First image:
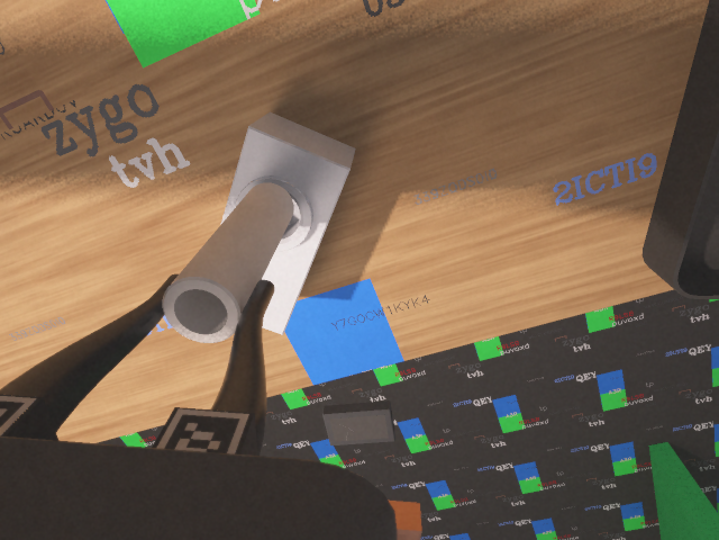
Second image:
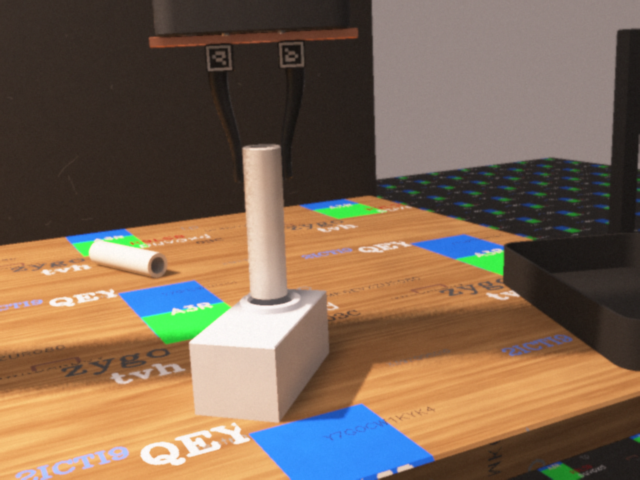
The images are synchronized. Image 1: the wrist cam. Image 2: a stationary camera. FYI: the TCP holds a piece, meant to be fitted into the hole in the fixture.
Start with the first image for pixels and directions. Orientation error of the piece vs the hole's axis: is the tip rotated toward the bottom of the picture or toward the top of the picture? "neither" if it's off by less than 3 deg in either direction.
neither
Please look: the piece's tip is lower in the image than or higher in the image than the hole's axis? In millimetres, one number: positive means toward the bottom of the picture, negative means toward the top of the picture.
-6.2
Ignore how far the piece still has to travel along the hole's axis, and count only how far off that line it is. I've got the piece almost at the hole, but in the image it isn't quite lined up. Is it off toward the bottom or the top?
top
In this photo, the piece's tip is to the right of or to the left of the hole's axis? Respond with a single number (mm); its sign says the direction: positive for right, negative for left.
-0.9
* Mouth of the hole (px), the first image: (273, 216)
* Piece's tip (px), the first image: (269, 206)
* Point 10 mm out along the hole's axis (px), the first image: (268, 223)
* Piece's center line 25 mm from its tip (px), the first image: (258, 224)
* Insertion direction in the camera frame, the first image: [0.05, -0.46, 0.89]
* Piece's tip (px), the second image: (268, 293)
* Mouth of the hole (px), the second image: (270, 298)
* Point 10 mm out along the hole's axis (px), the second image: (269, 284)
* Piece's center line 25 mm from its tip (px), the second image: (267, 258)
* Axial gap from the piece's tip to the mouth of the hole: 1.6 mm
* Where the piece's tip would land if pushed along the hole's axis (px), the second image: (269, 295)
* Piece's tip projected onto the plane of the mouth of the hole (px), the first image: (270, 205)
